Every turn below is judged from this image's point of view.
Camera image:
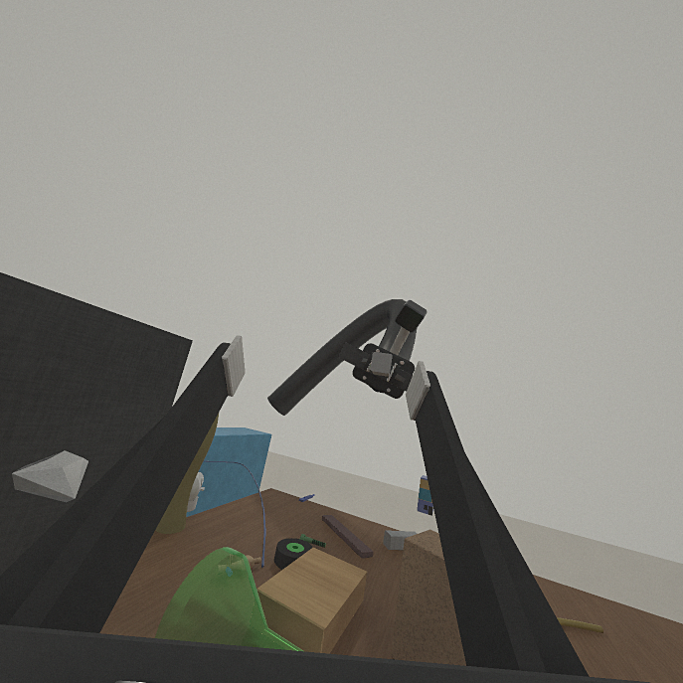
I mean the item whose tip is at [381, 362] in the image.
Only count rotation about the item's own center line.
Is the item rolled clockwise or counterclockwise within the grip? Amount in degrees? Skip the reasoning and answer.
Counterclockwise, 18 deg
